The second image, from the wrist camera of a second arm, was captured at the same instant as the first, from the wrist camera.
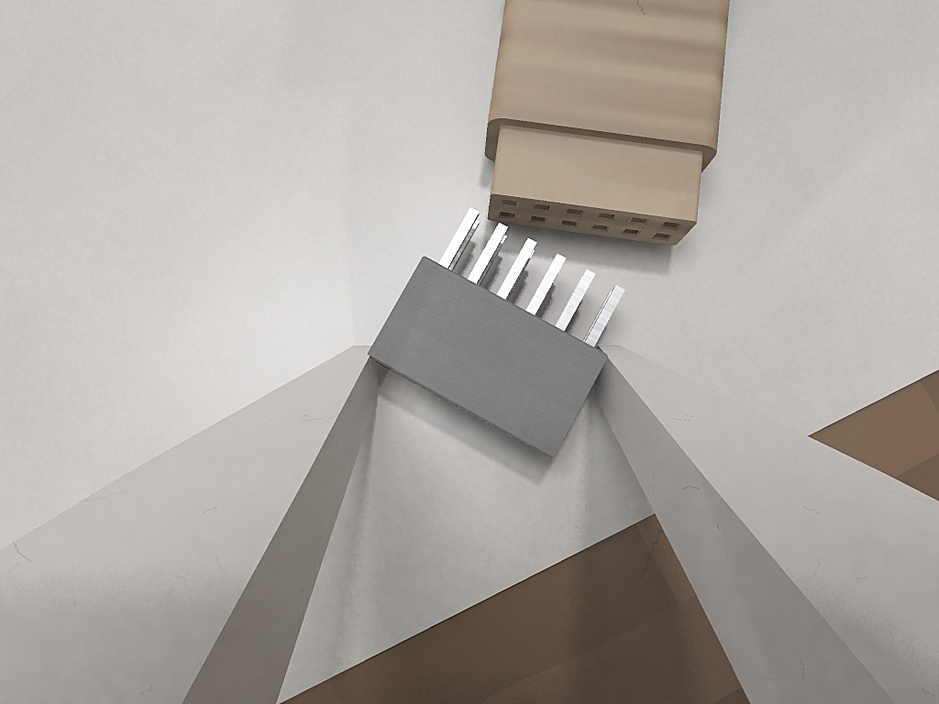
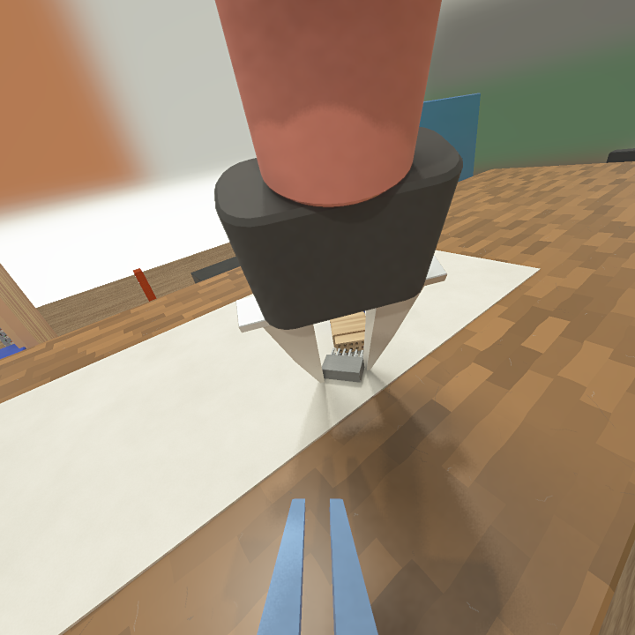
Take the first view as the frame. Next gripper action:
Tilt the held pin connector's rear end 21 degrees to the right and 2 degrees toward the viewer, pivoting on its leading end. Move the held pin connector 6.0 mm to the right and 0.9 mm away from the viewer. Then guide it straight in.
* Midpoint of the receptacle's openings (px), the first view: (587, 220)
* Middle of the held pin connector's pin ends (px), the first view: (545, 253)
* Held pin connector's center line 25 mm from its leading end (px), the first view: (468, 391)
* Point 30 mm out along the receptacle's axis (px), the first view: (565, 406)
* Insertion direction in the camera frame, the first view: [0.14, -0.98, 0.17]
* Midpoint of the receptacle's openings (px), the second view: (354, 346)
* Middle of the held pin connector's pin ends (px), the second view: (348, 351)
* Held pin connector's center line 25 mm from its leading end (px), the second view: (341, 373)
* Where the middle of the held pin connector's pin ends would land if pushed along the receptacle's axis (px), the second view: (347, 347)
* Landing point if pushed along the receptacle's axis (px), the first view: (550, 215)
